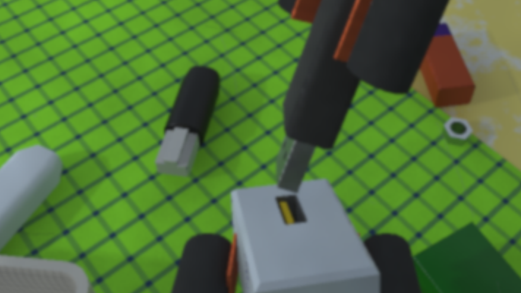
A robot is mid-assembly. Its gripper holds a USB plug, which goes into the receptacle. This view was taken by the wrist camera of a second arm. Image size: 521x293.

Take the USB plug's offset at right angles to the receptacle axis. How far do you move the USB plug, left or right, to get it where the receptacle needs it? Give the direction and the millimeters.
0.9 mm right
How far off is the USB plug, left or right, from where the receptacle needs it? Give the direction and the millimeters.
0.9 mm left
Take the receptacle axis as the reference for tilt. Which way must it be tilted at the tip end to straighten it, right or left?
right
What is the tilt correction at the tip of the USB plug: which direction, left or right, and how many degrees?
Right, 20.8°
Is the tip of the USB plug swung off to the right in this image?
No.
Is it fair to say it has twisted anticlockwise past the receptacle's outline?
No
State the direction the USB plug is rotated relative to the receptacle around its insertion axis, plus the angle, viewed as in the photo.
clockwise, 9.3°
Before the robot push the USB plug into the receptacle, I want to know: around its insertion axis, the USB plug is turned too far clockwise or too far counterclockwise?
Too far clockwise
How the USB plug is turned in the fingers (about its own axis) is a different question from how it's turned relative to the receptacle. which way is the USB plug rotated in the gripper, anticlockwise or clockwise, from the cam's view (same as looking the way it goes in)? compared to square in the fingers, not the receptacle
clockwise
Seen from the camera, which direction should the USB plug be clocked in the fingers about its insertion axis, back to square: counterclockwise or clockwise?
counterclockwise
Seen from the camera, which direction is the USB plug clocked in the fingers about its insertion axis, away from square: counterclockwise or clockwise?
clockwise
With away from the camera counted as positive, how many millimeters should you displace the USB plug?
8.3 mm
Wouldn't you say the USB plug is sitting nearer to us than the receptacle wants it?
Yes
